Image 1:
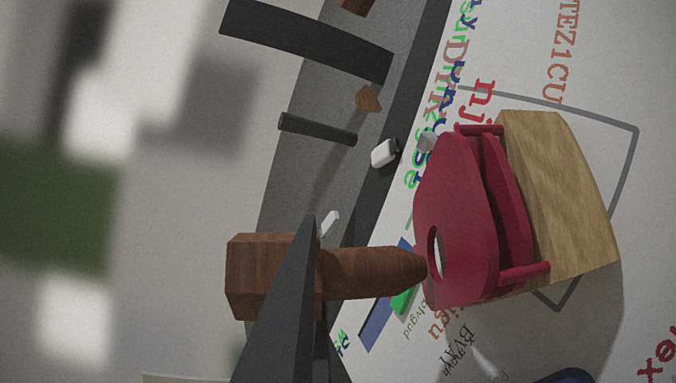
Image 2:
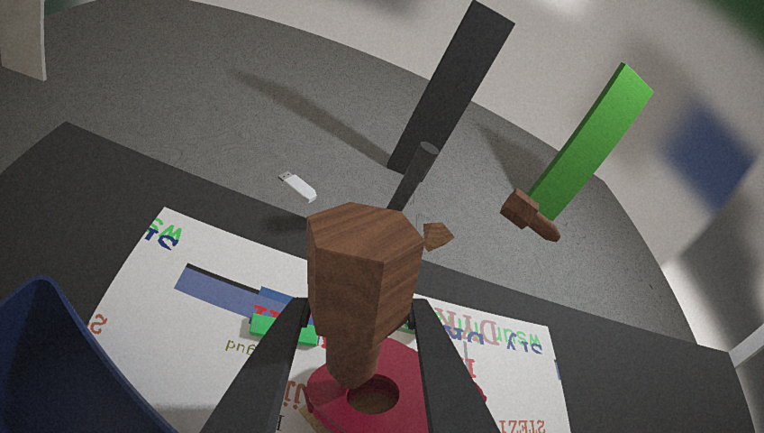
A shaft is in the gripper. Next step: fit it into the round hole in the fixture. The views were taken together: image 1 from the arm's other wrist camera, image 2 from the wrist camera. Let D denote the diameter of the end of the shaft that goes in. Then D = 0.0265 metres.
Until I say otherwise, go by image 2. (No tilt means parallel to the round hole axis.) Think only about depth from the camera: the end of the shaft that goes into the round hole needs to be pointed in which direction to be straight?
Toward the camera
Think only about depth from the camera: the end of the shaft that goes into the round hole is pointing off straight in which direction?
Away from the camera
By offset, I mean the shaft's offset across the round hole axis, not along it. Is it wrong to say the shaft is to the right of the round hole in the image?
Yes
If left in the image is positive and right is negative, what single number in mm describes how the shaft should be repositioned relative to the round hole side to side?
-11.7 mm
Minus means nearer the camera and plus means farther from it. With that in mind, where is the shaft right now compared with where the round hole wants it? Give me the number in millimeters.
+7.4 mm
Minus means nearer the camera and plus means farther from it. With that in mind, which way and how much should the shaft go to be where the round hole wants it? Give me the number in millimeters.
-7.4 mm
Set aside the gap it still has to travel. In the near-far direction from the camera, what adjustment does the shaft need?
Move it nearer the camera.
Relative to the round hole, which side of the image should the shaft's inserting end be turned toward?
Right
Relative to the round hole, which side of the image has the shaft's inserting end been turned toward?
Left
